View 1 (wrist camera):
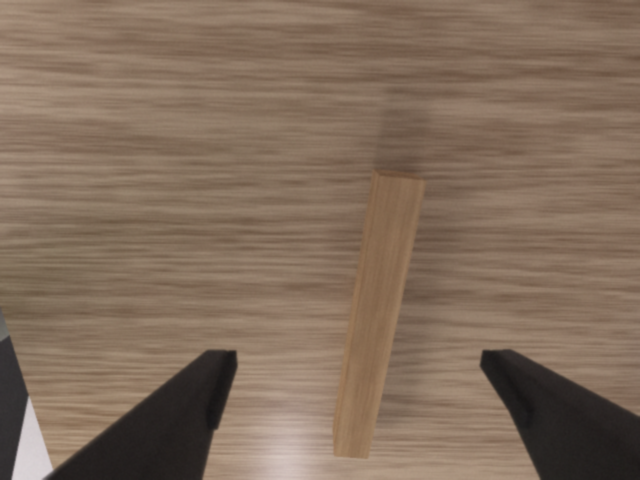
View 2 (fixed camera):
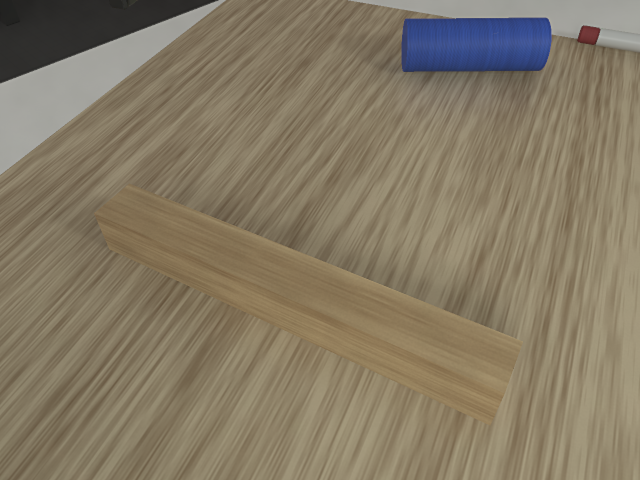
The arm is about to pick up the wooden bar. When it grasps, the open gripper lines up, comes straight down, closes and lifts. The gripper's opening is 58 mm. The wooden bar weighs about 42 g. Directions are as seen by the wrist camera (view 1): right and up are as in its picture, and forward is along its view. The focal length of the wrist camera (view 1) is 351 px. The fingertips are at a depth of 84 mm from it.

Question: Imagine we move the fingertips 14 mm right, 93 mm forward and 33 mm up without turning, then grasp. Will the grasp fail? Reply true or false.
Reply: false

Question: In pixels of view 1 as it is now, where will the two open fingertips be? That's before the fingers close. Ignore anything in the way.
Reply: [308, 229] and [423, 229]
